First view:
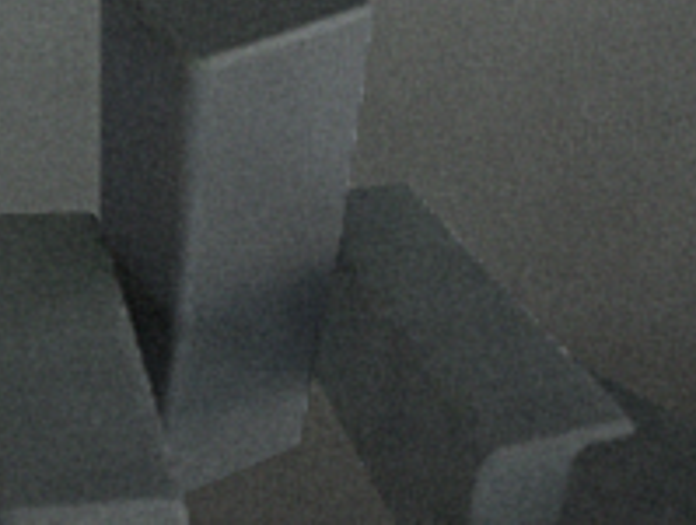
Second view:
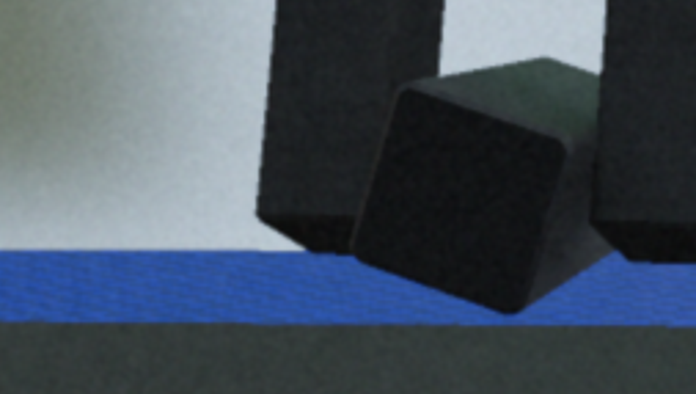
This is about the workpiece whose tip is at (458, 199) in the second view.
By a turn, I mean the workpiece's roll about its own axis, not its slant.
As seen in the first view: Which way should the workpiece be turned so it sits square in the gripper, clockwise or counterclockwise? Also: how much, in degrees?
clockwise, 18°

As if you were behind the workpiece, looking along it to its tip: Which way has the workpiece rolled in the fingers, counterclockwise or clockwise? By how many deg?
counterclockwise, 18°

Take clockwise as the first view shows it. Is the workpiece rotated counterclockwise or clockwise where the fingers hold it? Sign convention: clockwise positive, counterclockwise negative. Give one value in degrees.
-18

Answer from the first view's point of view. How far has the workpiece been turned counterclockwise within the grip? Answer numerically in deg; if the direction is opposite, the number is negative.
18
